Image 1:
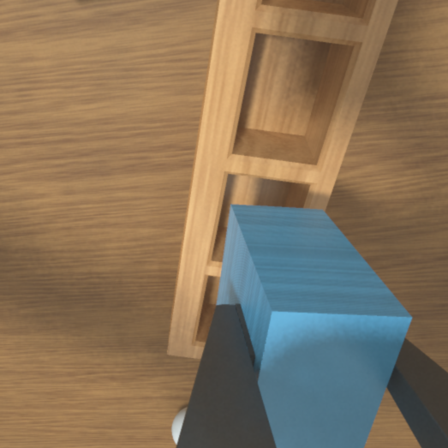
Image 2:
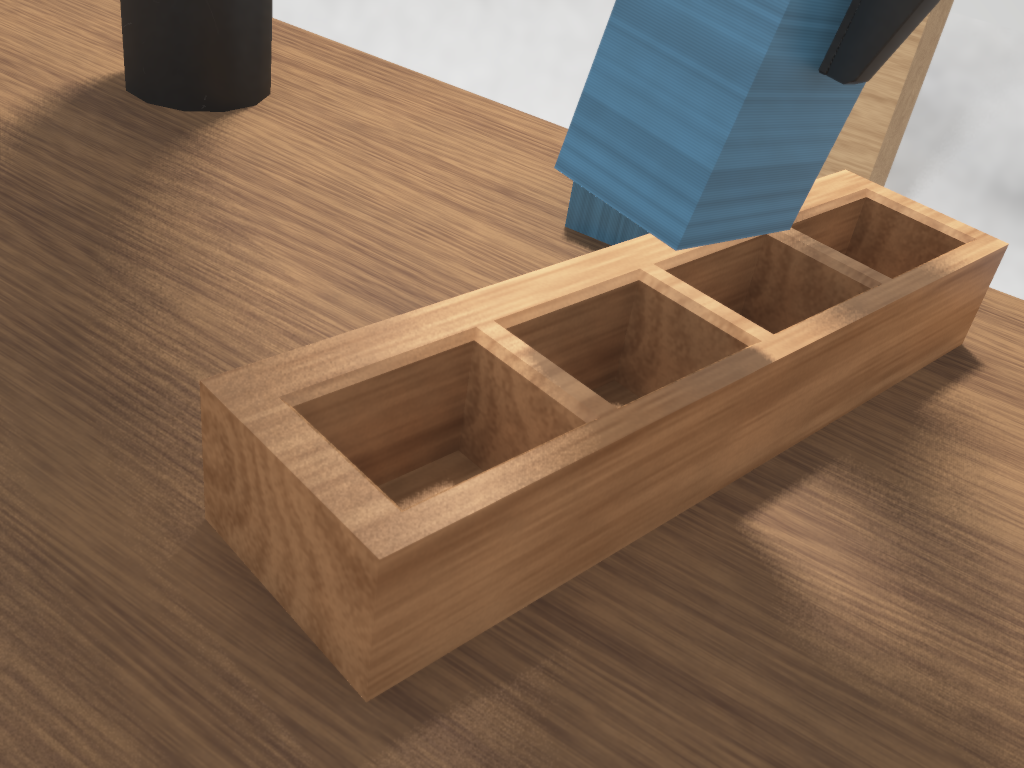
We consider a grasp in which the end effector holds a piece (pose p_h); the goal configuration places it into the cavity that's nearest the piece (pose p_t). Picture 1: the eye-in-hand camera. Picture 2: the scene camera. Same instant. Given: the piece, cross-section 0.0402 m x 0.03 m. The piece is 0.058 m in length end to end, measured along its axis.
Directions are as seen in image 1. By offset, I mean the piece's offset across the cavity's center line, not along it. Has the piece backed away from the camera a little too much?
No
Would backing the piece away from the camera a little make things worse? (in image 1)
No
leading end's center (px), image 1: (266, 261)
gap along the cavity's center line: 28.1 mm
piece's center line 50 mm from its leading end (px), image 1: (311, 362)
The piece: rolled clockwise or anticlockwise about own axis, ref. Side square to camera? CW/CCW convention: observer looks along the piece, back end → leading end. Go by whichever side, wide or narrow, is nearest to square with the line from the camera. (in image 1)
clockwise
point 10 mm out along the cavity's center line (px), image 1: (259, 242)
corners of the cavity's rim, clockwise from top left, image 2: (505, 322), (640, 273), (750, 339), (618, 401)
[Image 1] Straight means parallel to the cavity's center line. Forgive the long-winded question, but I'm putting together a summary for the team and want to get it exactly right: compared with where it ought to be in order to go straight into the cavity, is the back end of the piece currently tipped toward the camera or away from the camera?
Toward
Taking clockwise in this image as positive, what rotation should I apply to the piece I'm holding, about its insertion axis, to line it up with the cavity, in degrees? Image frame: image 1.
+1.9°
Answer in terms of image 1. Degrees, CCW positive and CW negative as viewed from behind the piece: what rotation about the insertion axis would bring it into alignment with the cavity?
-1.9°
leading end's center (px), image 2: (676, 200)
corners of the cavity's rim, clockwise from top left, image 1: (228, 175), (311, 186), (284, 273), (210, 263)
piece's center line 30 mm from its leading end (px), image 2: (743, 47)
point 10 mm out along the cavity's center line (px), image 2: (640, 288)
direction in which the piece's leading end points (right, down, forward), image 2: [-0.31, 0.80, 0.52]
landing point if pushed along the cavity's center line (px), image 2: (644, 324)
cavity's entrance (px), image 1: (257, 227)
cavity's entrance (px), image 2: (630, 331)
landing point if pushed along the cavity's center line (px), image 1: (260, 217)
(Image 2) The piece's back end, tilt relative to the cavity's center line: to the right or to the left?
right
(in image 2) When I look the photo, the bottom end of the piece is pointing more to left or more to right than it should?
left
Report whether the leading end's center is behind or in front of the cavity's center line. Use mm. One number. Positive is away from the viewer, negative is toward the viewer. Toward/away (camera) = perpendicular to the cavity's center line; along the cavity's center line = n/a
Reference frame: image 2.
3.9
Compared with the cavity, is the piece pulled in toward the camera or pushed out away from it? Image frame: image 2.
Pushed out
